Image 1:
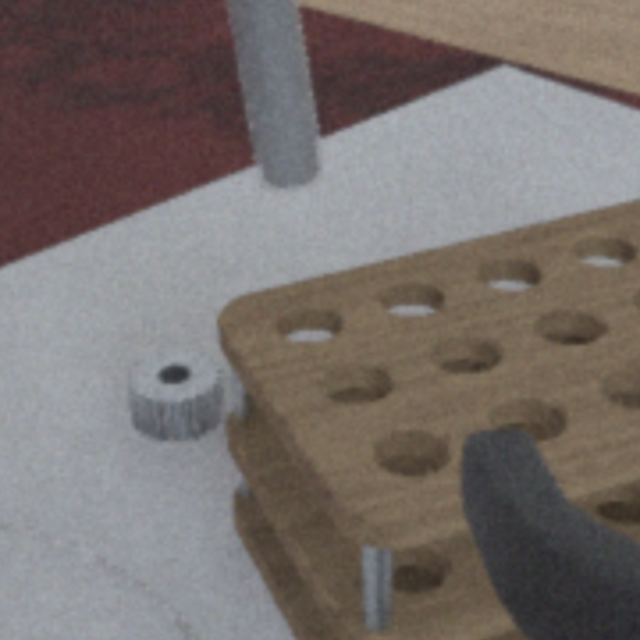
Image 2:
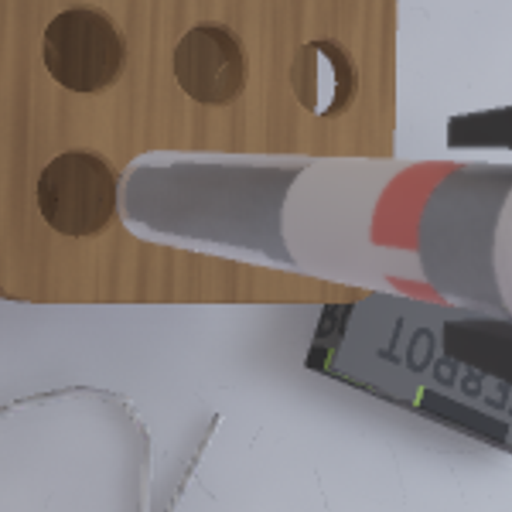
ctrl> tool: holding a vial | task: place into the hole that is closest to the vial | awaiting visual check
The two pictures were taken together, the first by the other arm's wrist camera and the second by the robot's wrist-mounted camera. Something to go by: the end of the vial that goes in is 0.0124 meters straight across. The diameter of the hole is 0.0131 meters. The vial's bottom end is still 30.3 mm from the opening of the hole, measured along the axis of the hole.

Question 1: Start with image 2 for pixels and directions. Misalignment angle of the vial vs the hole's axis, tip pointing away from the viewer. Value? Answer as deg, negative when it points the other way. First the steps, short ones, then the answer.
If it were straight, the vial would be seen about 27° from end-on
It's seen about 20° from end-on
Its back end leans 27 - 20 = 7° toward the viewer, so its tip points away from the viewer
Final answer: 7
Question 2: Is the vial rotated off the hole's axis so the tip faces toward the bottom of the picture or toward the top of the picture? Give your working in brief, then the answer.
Tip at [157, 196]
50 mm back along its center line: [326, 217]
If it were straight, that would be at [375, 180]
The difference has a component of 32.3 px toward the bottom of the picture
At about 9.67 px/mm, that's 32.3 / 9.67 = 3.3 mm
Its back end leans asin(3.3 / 50) = 4° that way, so its tip points toward the top of the picture
Final answer: up
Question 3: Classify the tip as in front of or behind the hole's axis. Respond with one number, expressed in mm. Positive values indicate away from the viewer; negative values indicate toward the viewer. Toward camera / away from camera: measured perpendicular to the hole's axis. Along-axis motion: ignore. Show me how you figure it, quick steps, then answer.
Image 2: tip at [157, 196], hole at [79, 193]
Image 1: tip at [292, 181], hole at [309, 321]
Let g be the gap along the axis, d the offset away from image 2's camera, and s the offset downward in image 2
s ≈ 1.2 mm
In image 2 it looks 10.2 mm out along the axis: 0.4 g + 0.92 d - 0.01 s = 10.2
In image 1 it looks 26.3 mm out along the axis: 0.84 g - 0.47 d - 0.25 s = 26.3
Solving: g = 30.5 mm, d = -2.1 mm
Final answer: -2.1
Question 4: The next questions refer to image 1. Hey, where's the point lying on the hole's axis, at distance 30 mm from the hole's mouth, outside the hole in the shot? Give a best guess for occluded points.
[304, 185]
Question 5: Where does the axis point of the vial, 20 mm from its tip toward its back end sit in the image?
[275, 79]
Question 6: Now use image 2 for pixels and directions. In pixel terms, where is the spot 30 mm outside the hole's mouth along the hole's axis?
[169, 186]
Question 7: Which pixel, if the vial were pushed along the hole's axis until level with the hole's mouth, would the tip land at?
[66, 202]
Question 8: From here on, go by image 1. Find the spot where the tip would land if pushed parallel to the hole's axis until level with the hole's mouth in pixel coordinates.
[299, 318]
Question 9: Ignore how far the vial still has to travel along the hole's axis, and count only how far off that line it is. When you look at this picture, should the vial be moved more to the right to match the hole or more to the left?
right
